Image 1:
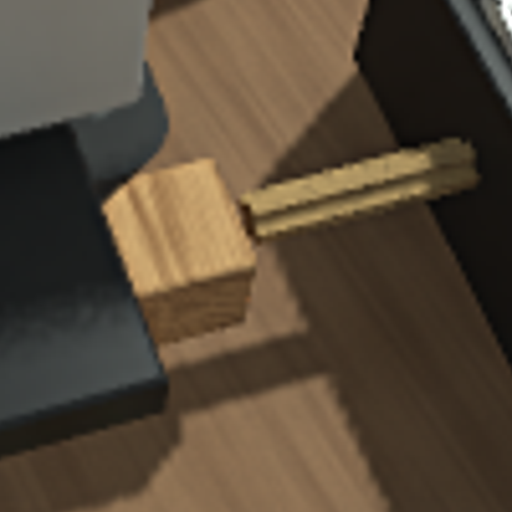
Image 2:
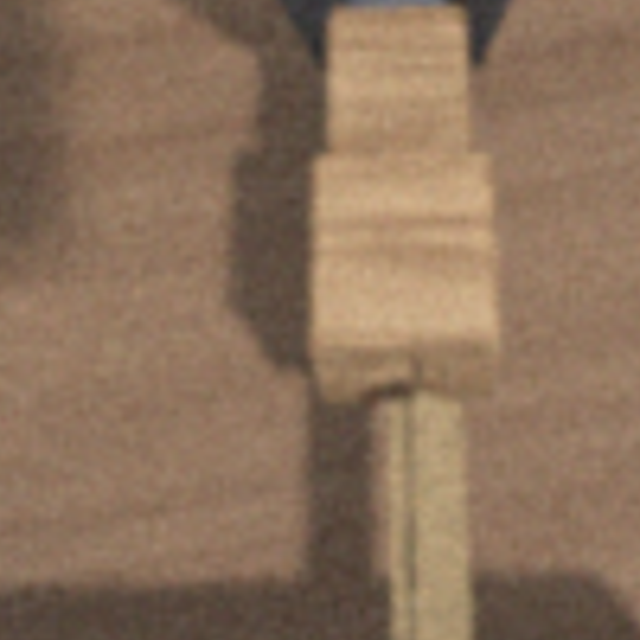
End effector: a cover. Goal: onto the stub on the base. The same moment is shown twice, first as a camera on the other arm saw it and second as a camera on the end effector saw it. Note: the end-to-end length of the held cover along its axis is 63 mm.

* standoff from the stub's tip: 3.4 mm
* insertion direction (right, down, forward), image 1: [0.96, -0.24, 0.16]
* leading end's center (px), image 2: [406, 373]
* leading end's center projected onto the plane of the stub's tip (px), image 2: [407, 408]
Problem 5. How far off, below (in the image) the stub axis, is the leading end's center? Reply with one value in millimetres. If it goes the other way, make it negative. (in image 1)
2.0
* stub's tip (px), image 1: [248, 220]
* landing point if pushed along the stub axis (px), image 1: [251, 234]
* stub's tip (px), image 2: [425, 404]
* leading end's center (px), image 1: [227, 241]
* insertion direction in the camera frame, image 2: [0.03, 0.89, -0.46]
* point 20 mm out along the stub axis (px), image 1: [105, 258]
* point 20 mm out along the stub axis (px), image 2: [420, 210]
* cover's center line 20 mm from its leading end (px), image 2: [402, 184]
